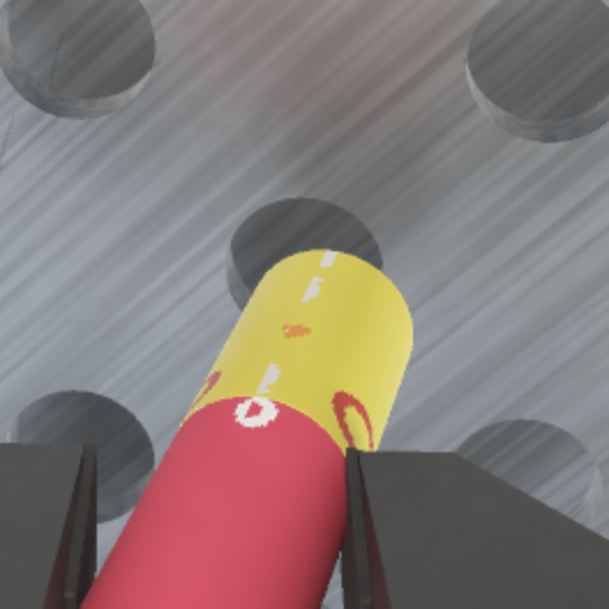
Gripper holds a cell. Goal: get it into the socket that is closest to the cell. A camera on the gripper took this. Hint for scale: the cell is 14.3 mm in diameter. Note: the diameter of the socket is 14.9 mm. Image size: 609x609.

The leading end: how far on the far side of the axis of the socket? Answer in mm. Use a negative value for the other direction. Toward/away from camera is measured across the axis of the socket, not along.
-1.9
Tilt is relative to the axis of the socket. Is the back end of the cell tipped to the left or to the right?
left
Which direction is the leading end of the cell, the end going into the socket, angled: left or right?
right
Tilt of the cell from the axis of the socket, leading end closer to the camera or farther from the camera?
closer
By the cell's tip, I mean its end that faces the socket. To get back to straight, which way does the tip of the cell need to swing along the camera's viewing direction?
Away from the camera
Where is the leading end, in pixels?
[331, 323]
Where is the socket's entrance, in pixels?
[304, 271]
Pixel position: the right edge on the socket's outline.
[383, 281]
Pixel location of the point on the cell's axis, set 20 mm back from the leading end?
[274, 451]
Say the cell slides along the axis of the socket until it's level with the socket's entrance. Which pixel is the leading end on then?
[338, 256]
